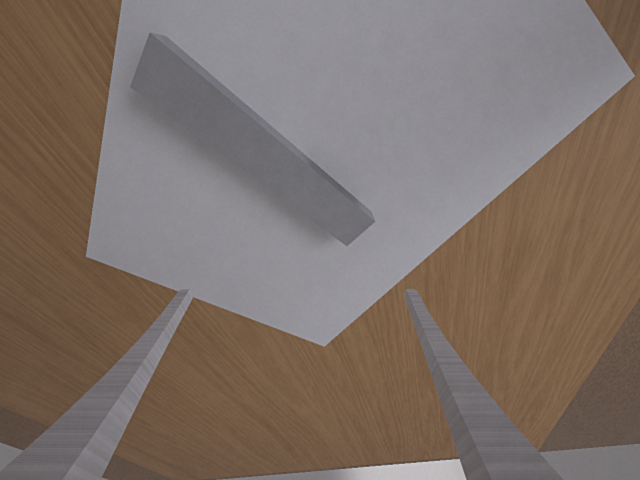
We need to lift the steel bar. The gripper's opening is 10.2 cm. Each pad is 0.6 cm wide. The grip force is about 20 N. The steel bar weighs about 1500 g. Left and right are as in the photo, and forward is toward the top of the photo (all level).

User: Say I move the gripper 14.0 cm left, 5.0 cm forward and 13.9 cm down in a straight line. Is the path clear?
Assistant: No.
